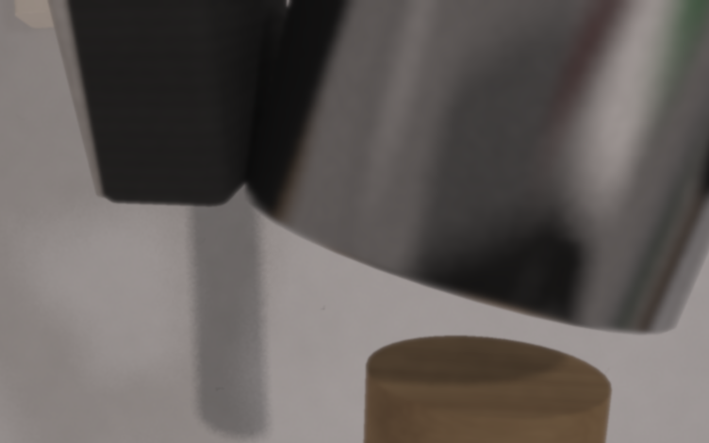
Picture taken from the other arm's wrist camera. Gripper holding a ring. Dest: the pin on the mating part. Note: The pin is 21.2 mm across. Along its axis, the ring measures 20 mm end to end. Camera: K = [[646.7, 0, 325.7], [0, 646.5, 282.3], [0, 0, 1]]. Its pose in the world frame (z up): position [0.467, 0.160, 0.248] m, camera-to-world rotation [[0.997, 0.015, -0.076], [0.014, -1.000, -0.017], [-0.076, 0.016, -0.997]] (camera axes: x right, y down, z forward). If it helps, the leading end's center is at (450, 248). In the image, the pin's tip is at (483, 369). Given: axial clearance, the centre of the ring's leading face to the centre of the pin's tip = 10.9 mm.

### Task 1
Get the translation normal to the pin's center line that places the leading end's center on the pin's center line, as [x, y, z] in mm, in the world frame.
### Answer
[3.6, -0.1, 0.4]
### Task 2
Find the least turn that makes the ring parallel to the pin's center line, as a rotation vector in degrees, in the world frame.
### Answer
[-1, -3, 14]
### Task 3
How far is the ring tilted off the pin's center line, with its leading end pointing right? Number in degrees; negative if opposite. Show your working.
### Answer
Leading end at (450, 248)
20 mm back along its center line: (527, 12)
If it were straight, that would be at (464, 4)
The difference has a component of 64.0 px right
At about 12.8 px/mm, that's 64.0 / 12.8 = 5.0 mm
Its back end leans asin(5.0 / 20) = 14° that way, so its leading end points left
Final answer: -14
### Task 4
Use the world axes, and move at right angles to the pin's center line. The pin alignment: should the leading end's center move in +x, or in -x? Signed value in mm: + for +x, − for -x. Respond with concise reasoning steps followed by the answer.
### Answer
Move right ≈ 3.6 mm, along [0.99, -0.05, 0.14]
Move away from the camera ≈ 0.1 mm, along [0.15, 0.19, -0.97]
x: 3.6 × 0.99 + 0.1 × 0.15 = 3.6 mm
Final answer: 3.6
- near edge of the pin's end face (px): (485, 416)
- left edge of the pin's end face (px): (367, 359)
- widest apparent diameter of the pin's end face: 245 px
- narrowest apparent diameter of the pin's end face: 80 px
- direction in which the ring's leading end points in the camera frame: [-0.26, 0.93, 0.24]
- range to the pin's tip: 6.1 cm
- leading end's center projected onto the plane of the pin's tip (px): (443, 366)
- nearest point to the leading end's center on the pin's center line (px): (492, 250)
